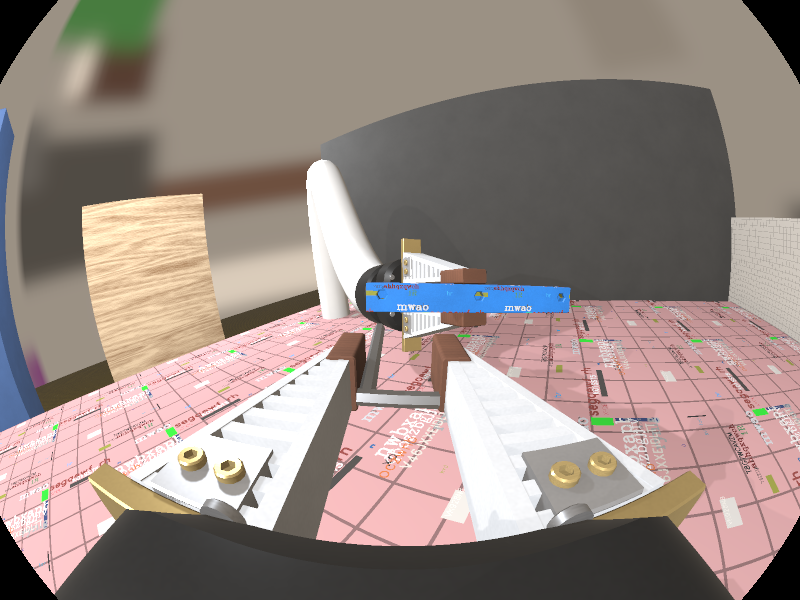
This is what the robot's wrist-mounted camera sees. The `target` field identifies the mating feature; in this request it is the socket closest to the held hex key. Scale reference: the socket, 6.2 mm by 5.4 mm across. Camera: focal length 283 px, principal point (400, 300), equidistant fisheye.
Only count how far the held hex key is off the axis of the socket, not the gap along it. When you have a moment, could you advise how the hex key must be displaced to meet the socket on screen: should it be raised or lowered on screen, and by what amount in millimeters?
Raised, 17.4 mm
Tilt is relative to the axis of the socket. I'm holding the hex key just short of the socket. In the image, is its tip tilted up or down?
Up
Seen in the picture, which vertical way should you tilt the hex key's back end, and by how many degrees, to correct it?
Up, 9°
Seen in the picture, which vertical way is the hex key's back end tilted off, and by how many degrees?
Down, 9°
